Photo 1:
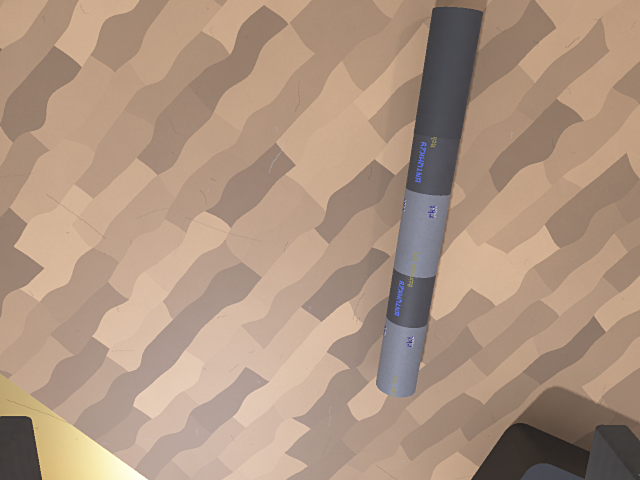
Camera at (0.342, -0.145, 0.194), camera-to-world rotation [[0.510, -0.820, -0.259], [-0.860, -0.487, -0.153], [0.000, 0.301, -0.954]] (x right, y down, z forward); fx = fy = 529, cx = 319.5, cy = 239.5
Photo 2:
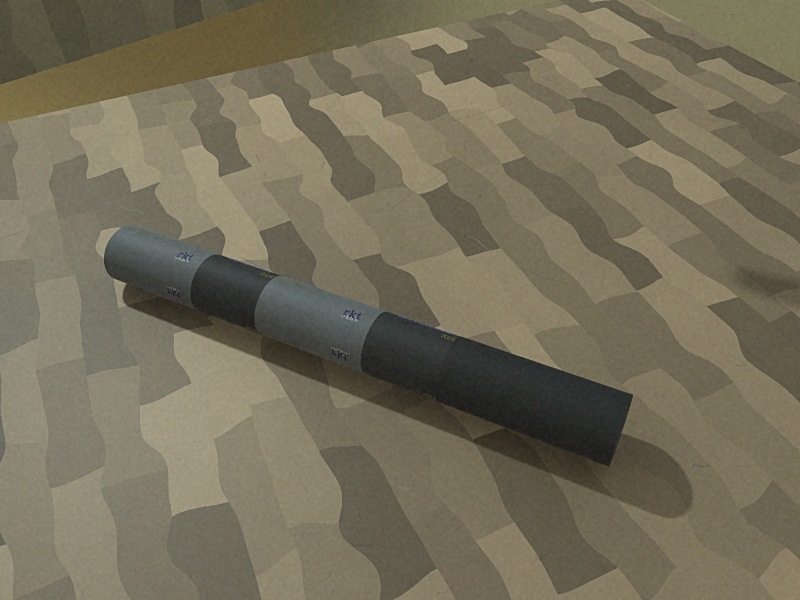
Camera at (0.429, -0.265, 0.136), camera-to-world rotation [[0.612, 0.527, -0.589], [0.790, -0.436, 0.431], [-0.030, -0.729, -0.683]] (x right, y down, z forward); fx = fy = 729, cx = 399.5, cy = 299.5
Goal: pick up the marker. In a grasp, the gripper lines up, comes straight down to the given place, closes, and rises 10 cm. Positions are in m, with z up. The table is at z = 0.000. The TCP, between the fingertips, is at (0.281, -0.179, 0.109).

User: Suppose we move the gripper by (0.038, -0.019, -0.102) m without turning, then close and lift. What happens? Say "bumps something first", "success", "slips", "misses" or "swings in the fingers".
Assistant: success
